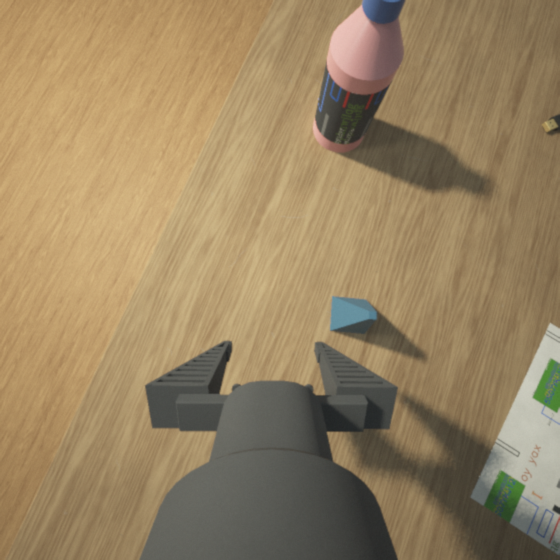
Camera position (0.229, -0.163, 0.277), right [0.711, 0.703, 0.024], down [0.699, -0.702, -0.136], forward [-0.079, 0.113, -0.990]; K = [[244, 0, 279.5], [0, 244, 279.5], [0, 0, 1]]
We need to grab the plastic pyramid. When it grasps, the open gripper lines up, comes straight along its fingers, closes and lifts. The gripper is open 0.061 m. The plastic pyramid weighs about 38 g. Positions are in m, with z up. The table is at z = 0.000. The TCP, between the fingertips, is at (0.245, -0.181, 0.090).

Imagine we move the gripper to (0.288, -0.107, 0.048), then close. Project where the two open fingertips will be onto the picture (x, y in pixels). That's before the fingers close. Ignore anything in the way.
(329, 314) and (394, 315)

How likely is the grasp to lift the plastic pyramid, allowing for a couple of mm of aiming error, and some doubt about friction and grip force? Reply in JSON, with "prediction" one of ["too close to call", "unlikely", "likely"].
{"prediction": "likely"}

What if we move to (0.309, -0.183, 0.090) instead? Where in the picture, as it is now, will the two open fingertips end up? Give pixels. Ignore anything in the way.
(291, 411) and (375, 412)

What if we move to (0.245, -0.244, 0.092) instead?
(166, 411) and (253, 412)
